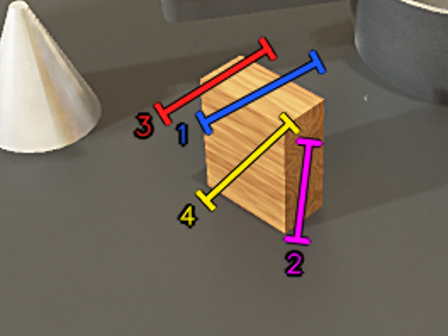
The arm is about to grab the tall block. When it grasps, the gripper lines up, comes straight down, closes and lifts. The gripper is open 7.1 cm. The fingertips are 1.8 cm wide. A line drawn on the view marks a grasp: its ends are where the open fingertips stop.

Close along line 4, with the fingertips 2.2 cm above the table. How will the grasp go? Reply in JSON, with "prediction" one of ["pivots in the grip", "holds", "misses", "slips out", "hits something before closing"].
{"prediction": "holds"}
